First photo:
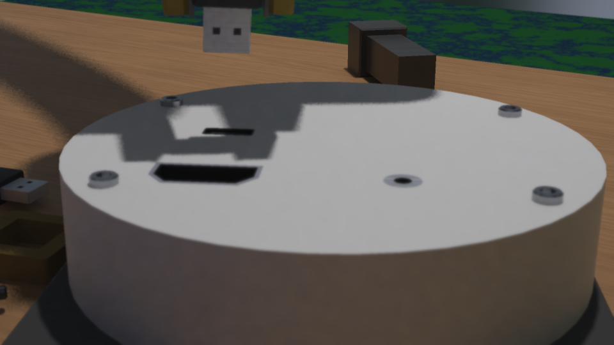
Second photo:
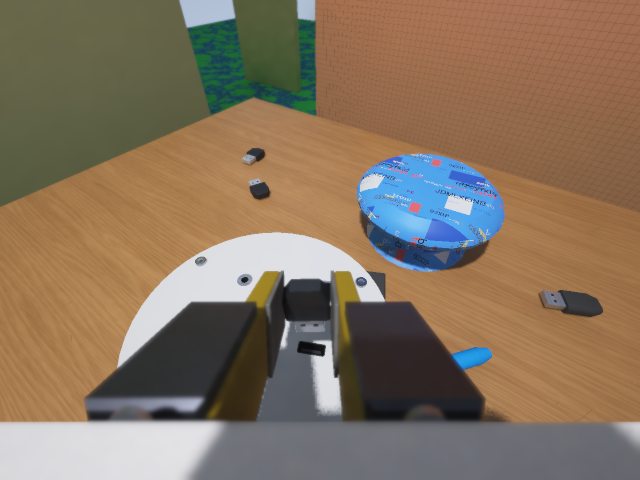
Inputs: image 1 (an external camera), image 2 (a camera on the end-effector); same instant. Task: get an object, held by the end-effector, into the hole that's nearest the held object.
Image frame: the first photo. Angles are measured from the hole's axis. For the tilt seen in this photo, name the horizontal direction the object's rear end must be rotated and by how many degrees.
Left, 3°
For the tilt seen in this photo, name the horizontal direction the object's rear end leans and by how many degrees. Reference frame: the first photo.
Right, 3°
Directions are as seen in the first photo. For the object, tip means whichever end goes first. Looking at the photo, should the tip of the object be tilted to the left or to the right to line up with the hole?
To the right.
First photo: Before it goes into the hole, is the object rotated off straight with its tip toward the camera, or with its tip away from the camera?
It's rotated with its tip away from the camera.
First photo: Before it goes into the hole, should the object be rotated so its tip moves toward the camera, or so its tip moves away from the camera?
It should be rotated so its tip moves toward the camera.
